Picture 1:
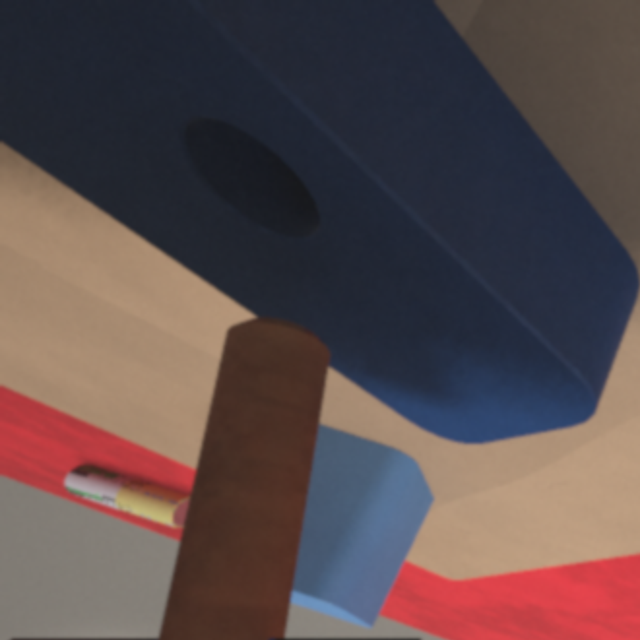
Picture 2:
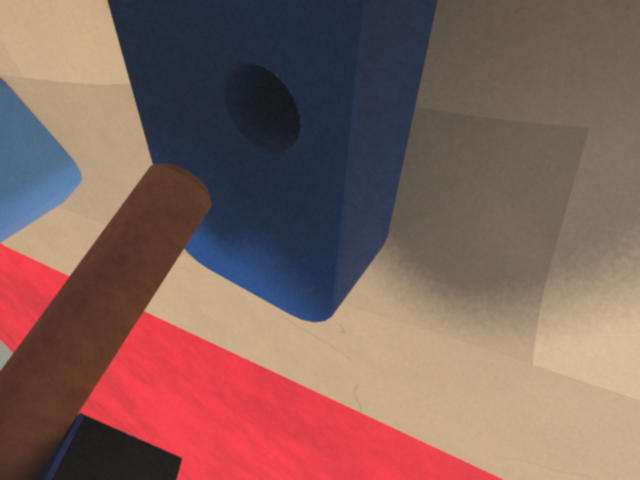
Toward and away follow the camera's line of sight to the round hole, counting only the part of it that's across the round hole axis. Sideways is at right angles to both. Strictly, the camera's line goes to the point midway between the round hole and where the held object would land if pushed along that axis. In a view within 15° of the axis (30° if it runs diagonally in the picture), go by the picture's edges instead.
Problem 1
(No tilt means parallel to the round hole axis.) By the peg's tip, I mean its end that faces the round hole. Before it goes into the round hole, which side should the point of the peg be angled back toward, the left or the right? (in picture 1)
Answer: It should be angled back toward the right.

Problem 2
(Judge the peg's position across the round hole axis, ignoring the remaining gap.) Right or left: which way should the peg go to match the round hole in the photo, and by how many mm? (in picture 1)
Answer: Left, 9.7 mm

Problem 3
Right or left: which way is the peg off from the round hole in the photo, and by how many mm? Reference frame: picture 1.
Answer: Right, 9.7 mm

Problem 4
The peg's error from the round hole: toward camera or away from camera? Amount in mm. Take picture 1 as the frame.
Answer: Away from camera, 8.8 mm.

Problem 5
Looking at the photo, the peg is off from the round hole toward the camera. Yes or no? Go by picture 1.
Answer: No
